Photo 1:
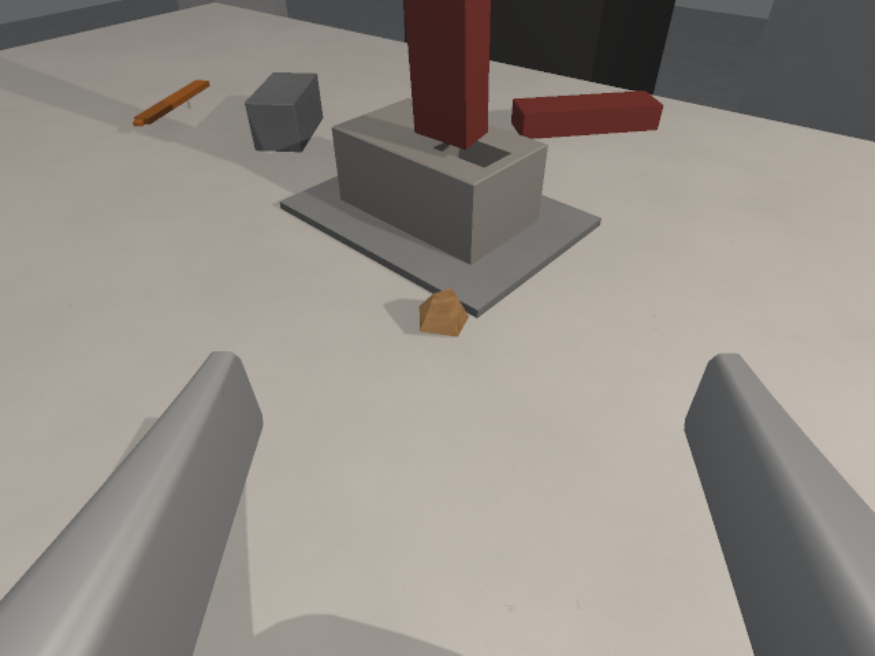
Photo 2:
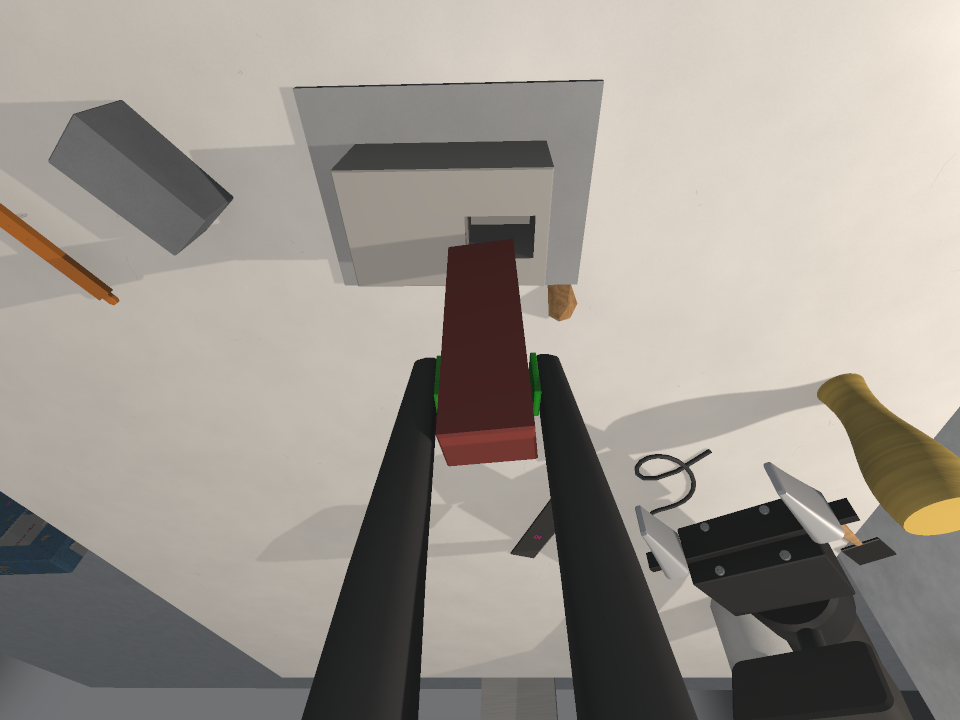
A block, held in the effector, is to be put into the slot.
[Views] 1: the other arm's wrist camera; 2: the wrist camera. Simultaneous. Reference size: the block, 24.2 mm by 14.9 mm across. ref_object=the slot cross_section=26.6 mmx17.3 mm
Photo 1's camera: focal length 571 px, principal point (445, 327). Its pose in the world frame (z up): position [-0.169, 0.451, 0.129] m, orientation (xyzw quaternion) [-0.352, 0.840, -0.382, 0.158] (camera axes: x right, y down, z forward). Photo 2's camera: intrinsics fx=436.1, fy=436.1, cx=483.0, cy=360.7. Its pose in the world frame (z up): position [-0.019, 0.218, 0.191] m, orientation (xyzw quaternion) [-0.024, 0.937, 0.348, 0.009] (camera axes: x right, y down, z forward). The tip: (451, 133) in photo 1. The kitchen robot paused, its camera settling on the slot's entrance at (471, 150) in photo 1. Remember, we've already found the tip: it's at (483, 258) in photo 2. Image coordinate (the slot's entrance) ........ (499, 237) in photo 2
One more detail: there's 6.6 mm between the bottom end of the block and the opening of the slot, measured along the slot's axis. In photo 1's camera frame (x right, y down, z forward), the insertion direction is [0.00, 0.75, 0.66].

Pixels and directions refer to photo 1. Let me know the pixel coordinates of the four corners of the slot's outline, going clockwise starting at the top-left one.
(432, 147), (460, 134), (512, 153), (484, 167)
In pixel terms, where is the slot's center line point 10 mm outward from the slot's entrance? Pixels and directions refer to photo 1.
(472, 125)
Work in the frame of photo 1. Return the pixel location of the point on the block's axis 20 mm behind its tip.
(449, 83)
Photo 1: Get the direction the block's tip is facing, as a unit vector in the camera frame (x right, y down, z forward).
[0.03, 0.67, 0.74]
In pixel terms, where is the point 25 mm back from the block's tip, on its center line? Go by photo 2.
(484, 300)
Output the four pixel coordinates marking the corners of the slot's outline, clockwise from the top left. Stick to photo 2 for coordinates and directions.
(464, 216), (535, 215), (533, 258), (466, 258)
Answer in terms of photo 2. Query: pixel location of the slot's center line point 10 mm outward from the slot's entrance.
(499, 249)
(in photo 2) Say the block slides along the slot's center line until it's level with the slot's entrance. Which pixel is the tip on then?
(483, 250)
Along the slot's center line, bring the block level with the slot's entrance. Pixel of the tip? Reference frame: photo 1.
(450, 150)
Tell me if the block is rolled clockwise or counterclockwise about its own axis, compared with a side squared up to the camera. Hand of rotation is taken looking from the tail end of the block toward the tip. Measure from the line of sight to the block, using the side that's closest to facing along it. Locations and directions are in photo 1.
clockwise
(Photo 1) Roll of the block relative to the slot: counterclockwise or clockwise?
counterclockwise
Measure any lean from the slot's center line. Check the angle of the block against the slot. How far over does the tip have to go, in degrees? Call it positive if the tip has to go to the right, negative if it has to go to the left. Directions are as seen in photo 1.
-2°
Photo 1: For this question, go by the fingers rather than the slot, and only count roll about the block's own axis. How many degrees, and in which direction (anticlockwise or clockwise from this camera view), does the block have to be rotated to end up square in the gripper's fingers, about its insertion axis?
6°, clockwise
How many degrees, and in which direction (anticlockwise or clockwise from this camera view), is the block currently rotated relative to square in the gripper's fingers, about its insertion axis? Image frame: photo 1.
6°, anticlockwise
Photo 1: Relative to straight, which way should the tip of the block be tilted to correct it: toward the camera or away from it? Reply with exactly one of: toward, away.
toward
